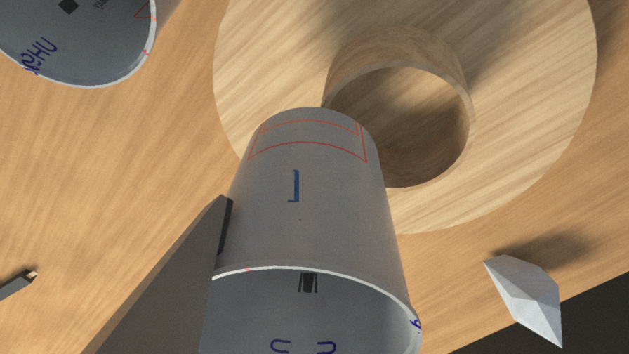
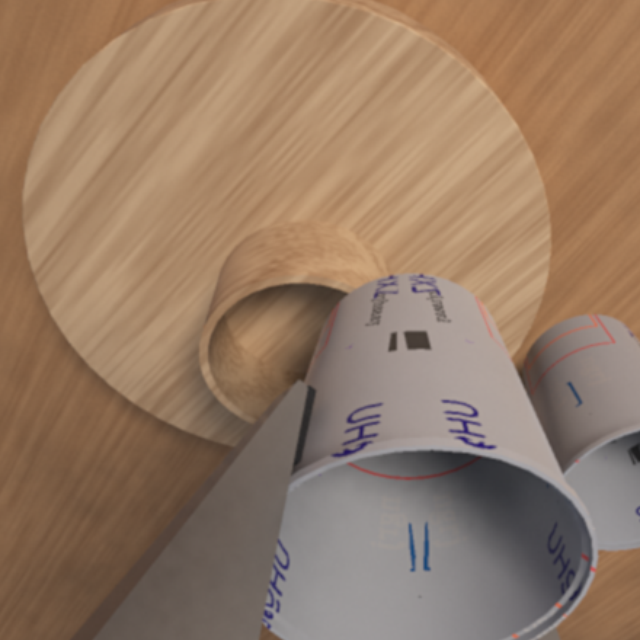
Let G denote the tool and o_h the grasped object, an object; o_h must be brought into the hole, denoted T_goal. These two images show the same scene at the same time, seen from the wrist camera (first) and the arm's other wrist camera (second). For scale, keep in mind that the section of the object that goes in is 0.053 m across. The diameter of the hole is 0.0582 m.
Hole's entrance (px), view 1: (394, 133)
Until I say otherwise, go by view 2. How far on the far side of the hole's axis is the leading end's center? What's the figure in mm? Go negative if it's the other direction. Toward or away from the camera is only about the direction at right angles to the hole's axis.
-11
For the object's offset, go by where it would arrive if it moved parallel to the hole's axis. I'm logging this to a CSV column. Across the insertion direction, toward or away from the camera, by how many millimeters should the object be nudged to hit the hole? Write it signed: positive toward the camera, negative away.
-11
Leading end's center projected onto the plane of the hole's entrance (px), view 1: (315, 146)
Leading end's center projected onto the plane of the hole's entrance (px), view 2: (407, 332)
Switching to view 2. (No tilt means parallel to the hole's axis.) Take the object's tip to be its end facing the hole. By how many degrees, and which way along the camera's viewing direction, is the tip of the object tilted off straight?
3.0° away from the camera
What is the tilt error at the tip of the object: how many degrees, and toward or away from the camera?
3.0° away from the camera
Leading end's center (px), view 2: (410, 353)
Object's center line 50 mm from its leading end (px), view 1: (302, 263)
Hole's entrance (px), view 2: (305, 362)
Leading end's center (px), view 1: (312, 162)
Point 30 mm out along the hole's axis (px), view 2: (300, 430)
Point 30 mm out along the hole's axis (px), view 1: (396, 180)
